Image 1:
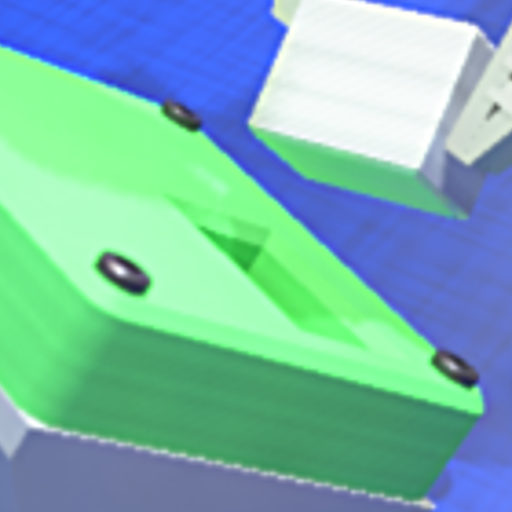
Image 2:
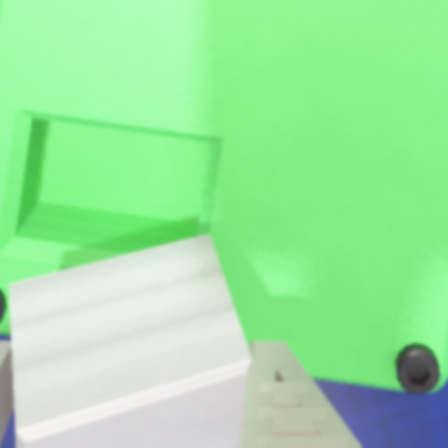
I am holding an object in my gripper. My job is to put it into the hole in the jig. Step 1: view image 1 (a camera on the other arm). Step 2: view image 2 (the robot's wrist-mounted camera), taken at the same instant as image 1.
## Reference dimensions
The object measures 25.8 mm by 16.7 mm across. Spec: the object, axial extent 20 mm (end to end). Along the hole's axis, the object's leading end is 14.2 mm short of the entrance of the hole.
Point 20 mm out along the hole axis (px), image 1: (371, 144)
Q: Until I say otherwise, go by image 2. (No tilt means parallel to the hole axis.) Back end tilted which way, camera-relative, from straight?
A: Away from the camera.
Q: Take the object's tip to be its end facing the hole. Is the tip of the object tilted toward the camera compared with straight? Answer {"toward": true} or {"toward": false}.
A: {"toward": true}
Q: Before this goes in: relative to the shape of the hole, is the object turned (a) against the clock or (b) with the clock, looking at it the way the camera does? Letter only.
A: a
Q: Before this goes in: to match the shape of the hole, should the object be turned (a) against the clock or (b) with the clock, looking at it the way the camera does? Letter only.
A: b
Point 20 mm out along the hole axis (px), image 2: (75, 281)
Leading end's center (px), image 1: (356, 176)
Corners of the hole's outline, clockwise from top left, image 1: (179, 203), (271, 234), (394, 351), (301, 324)
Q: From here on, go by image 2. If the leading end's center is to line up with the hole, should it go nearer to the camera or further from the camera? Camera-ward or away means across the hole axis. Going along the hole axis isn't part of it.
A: Nearer
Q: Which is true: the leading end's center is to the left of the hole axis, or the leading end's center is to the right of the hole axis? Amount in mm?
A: Right, 5.7 mm
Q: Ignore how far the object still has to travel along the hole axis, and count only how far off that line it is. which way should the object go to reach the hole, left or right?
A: left
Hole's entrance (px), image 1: (285, 276)
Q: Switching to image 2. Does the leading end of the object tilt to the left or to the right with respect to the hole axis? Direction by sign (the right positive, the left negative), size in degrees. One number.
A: -24
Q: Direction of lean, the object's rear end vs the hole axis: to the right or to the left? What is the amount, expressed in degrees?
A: Right, 24°
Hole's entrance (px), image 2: (109, 196)
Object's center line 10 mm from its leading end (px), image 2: (125, 373)
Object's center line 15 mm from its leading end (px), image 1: (400, 71)
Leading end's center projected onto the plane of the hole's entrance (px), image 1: (297, 267)
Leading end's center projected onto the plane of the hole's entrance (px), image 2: (133, 242)
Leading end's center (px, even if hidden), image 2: (112, 305)
